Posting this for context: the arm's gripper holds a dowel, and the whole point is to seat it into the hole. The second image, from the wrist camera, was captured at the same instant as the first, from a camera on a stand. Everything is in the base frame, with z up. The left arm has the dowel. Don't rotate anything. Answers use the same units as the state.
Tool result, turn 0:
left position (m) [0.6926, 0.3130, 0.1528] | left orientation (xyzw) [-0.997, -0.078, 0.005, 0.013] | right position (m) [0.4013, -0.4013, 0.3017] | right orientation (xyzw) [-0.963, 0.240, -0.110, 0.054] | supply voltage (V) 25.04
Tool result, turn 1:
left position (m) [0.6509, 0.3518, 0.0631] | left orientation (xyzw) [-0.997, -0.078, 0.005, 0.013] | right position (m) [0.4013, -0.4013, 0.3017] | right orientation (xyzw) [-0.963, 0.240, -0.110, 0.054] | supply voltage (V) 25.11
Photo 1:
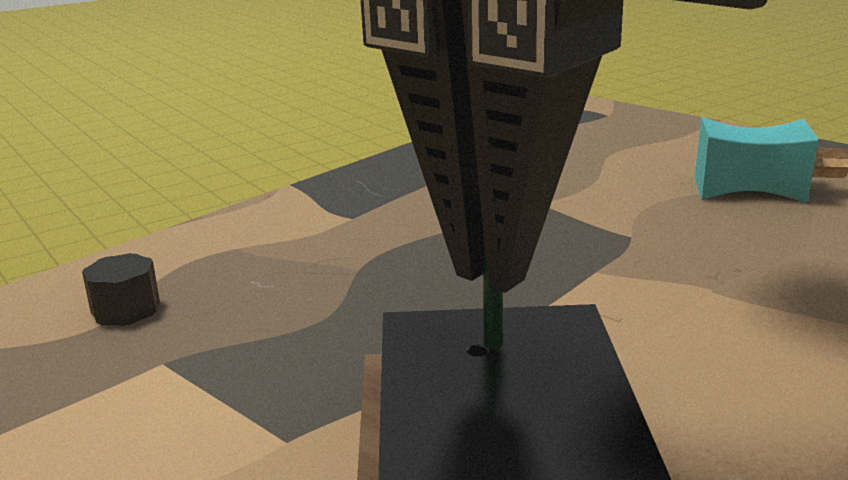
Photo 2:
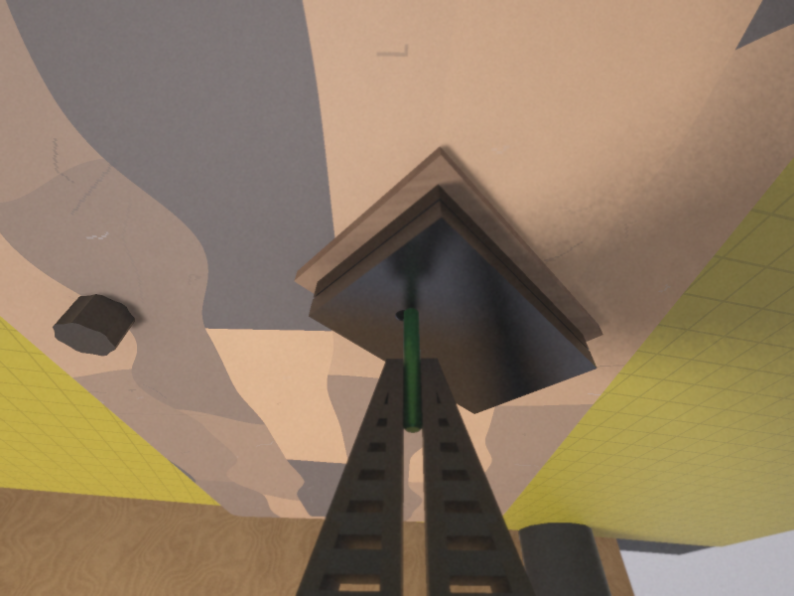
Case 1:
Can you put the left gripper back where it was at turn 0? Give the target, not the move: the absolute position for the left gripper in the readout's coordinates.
[0.6926, 0.3130, 0.1528]
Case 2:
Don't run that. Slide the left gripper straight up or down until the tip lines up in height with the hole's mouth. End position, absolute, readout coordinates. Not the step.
[0.6509, 0.3518, 0.0623]
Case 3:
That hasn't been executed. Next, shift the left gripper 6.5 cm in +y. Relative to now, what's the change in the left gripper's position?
[0.0000, 0.0650, 0.0000]
